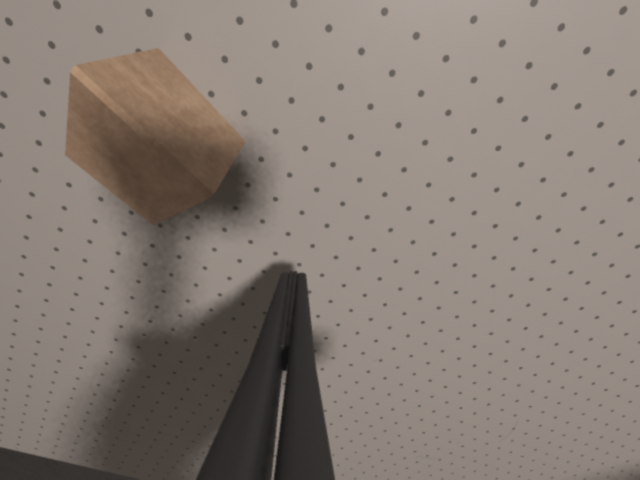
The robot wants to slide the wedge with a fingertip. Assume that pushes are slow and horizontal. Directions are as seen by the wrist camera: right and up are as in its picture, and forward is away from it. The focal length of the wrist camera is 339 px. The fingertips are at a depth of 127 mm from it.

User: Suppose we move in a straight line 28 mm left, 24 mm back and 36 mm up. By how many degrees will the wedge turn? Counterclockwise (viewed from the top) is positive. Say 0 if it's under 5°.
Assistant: 12
